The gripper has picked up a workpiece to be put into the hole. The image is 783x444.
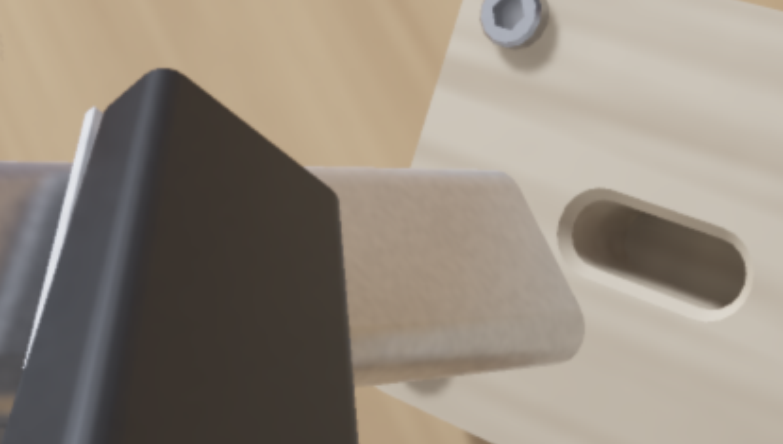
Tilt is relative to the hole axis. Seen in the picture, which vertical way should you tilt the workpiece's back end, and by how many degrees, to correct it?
Up, 6°
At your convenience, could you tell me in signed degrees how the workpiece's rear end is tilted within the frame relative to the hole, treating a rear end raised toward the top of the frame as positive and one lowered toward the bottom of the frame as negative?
-6°
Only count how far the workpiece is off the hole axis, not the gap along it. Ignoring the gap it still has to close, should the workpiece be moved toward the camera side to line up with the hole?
Yes
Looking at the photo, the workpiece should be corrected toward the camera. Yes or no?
Yes
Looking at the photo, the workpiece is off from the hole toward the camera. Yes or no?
No
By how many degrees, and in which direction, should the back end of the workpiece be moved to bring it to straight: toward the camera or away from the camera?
7°, toward the camera
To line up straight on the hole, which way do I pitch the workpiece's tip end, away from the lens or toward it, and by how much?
Away from the lens, 7°
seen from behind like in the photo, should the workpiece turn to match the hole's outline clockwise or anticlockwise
anticlockwise
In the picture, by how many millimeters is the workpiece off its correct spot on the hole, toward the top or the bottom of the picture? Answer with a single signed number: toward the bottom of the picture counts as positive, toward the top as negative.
+2.1 mm
